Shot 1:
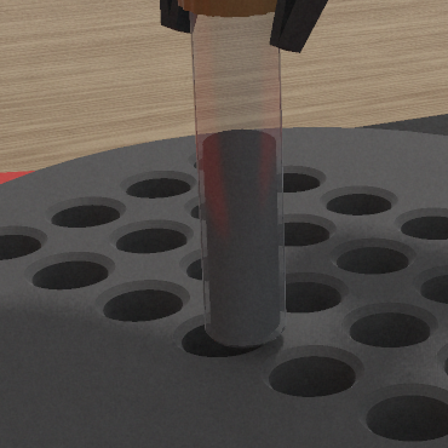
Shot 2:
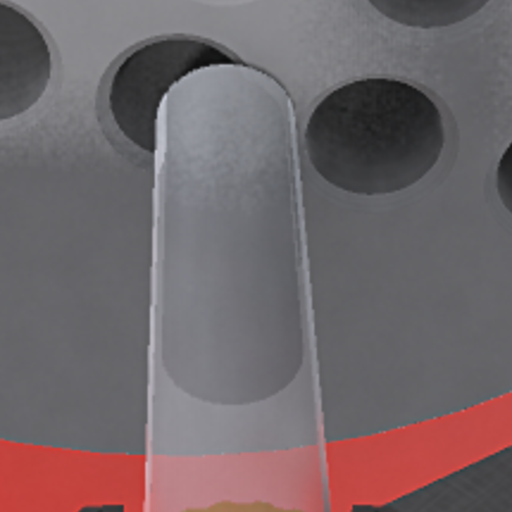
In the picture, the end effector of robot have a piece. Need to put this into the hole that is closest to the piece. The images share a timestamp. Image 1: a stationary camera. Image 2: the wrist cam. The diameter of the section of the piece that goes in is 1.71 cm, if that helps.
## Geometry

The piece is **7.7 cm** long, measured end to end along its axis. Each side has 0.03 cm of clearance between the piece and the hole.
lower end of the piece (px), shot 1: (245, 328)
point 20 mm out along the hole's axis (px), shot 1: (219, 247)
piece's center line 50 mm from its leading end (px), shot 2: (234, 405)
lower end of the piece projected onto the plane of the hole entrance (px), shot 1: (246, 339)
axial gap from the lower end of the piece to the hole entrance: 2.4 mm
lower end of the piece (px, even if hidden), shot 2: (225, 118)
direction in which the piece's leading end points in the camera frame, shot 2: [0.00, -0.60, 0.80]
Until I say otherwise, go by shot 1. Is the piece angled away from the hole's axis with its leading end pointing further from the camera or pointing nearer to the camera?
further
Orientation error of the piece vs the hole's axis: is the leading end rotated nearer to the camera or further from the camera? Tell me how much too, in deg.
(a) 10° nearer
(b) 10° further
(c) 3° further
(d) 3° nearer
c
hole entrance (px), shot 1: (223, 333)
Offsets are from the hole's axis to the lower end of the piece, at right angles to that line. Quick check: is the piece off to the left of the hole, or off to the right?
It's off to the right.
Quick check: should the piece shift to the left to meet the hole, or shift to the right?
It should shift to the left.
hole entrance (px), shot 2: (179, 107)
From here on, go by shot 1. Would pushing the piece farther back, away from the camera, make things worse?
No
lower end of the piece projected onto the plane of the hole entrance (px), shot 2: (225, 107)
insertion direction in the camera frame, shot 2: [0.03, -0.56, 0.83]
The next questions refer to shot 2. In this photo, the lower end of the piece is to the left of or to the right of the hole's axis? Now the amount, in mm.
right, 5.8 mm
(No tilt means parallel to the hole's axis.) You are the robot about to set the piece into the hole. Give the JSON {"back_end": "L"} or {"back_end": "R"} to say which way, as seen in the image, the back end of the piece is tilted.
{"back_end": "R"}
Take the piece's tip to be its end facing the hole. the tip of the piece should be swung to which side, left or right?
right
